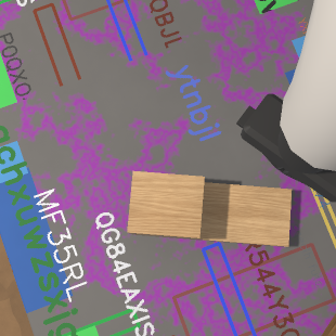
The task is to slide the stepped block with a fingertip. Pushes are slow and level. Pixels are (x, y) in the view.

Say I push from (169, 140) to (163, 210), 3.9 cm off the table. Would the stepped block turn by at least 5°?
Yes.
